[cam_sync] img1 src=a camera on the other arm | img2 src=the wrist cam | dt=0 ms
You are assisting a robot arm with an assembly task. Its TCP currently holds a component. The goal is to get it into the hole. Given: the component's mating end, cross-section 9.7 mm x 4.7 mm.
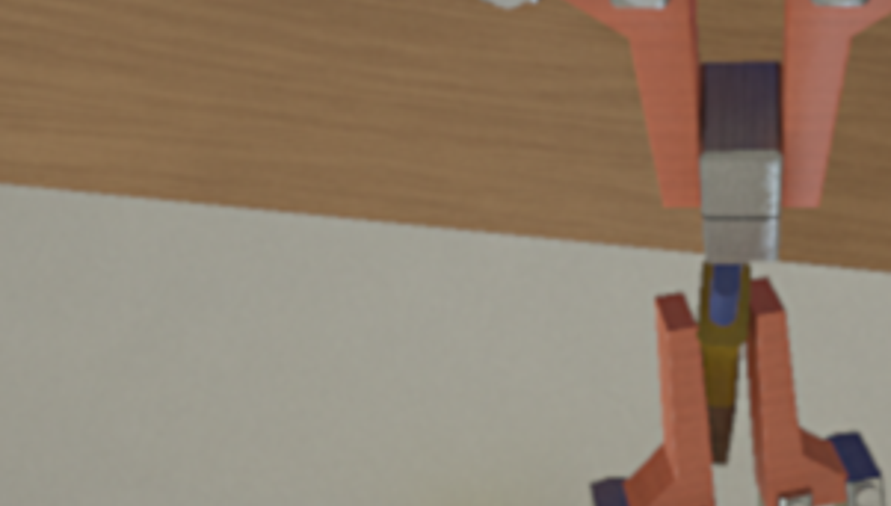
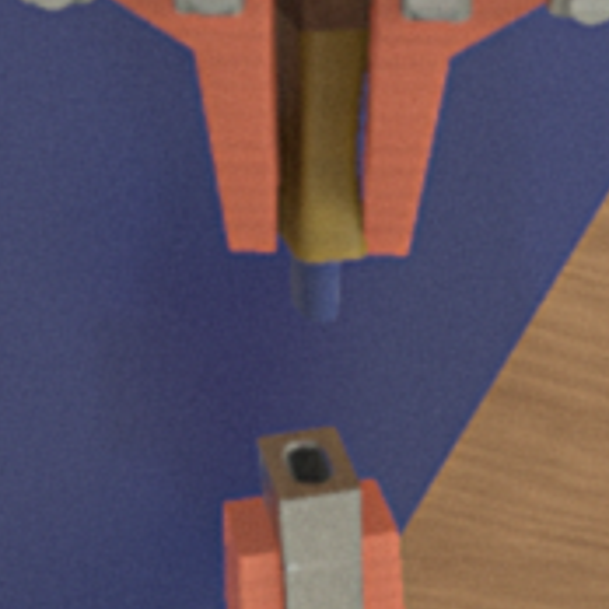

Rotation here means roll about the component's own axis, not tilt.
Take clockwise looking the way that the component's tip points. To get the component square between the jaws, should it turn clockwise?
yes

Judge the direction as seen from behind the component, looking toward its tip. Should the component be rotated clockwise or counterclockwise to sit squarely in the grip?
clockwise

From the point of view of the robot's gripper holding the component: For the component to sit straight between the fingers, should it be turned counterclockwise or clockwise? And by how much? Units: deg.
clockwise, 17°

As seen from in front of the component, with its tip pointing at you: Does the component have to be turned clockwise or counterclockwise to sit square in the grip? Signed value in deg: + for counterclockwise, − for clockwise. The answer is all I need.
17

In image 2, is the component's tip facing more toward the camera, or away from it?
away
